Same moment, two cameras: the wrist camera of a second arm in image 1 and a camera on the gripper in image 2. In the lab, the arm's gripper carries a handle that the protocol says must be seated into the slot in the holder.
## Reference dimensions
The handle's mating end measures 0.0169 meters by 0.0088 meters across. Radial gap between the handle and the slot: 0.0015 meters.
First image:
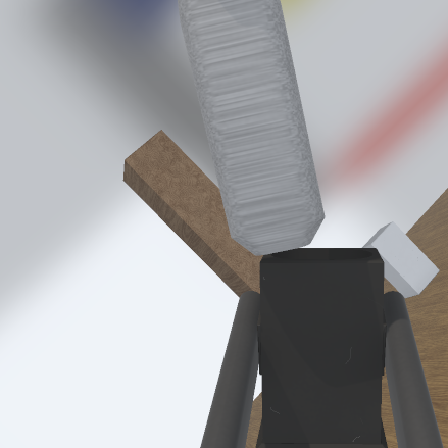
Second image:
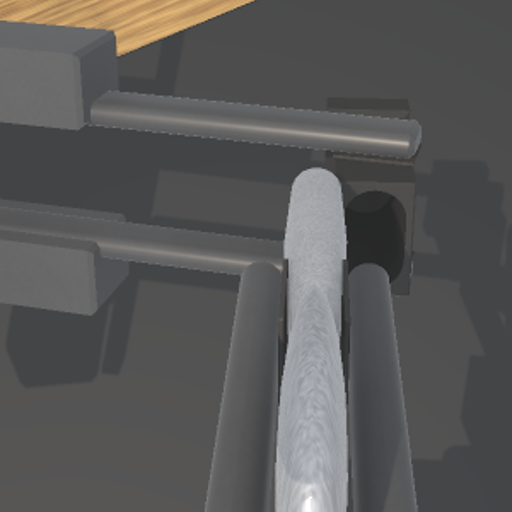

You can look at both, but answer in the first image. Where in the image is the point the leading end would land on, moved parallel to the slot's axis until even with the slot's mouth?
x=282, y=264
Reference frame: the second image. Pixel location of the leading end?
x=316, y=210
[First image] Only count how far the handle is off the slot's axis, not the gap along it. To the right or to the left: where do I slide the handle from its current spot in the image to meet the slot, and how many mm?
To the right, 7 mm
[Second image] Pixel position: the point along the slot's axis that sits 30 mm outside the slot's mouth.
x=381, y=322
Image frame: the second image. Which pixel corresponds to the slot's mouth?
x=373, y=240
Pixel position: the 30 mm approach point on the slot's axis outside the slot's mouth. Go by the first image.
x=321, y=94
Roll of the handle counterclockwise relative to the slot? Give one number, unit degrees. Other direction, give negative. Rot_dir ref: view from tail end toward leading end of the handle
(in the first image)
0.5
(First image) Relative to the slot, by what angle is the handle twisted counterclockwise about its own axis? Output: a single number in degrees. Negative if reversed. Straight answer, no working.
0.5
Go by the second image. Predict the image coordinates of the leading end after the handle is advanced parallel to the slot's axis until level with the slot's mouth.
x=316, y=204
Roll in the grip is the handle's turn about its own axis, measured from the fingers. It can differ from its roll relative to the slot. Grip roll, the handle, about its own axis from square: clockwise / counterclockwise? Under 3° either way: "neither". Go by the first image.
neither
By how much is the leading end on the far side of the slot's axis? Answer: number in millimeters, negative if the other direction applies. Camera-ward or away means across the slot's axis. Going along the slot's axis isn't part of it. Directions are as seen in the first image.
-10
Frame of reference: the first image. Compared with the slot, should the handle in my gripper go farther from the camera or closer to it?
It should go farther from the camera.
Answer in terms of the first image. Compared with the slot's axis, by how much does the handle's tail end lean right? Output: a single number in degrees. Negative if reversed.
-11.7
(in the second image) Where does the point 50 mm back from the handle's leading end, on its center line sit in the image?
x=314, y=290
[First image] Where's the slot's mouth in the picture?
x=321, y=253
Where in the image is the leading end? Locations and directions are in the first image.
x=282, y=248
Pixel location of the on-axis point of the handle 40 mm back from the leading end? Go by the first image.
x=230, y=14
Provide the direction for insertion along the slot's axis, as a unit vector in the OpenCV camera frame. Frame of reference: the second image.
[0.00, -0.41, 0.91]
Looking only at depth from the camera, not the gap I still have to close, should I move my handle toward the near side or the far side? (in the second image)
Toward the far side.
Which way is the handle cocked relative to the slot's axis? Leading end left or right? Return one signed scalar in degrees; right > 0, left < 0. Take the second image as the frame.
-0.8
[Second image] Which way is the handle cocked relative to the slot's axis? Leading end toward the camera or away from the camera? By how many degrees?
Away, 11.7°
